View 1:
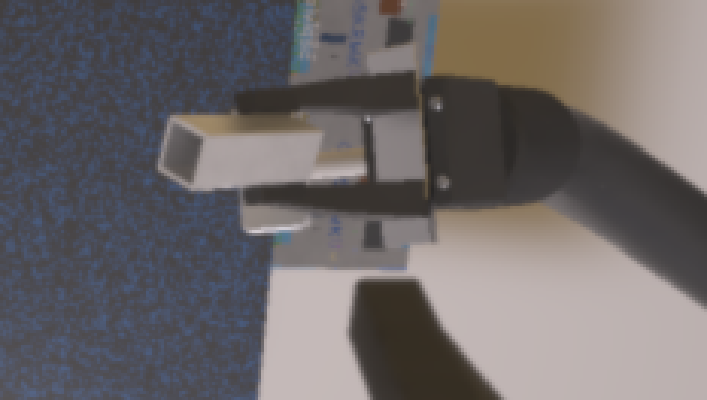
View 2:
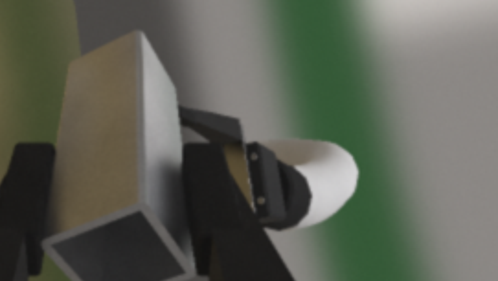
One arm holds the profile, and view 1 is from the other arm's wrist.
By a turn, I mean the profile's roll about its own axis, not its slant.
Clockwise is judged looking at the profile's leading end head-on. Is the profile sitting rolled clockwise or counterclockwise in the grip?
clockwise
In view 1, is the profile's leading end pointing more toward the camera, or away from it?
toward
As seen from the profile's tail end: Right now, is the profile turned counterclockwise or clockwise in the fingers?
counterclockwise
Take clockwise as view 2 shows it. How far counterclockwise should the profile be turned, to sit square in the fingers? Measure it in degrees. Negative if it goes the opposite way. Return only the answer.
-29
